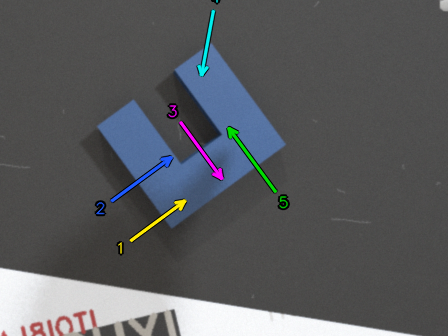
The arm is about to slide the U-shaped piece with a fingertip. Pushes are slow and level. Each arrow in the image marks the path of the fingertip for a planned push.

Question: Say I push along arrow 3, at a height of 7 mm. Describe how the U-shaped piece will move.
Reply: It slides along with almost no turn.
